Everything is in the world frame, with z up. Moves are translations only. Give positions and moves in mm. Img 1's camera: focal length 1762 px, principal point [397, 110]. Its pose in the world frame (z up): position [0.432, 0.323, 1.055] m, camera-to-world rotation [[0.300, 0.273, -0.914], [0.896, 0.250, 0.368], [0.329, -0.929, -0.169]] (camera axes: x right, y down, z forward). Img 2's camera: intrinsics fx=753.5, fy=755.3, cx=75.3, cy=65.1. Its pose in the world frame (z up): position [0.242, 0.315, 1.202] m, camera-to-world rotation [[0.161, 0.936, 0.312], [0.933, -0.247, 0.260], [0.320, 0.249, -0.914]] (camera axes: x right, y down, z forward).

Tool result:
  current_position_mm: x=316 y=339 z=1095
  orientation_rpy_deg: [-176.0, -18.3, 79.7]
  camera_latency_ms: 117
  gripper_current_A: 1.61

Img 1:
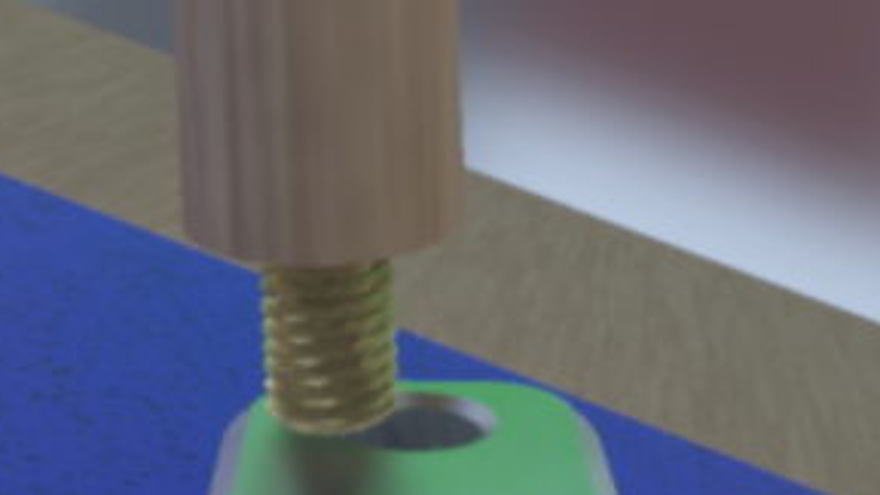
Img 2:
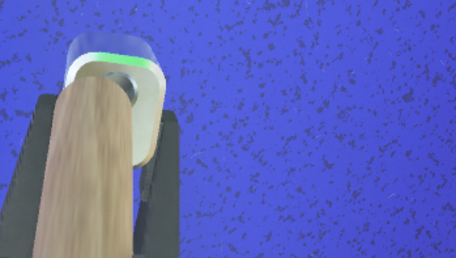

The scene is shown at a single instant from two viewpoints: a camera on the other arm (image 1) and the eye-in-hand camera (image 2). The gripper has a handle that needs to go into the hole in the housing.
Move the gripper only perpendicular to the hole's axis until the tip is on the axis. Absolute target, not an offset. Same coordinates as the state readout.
x=317 y=345 z=1097
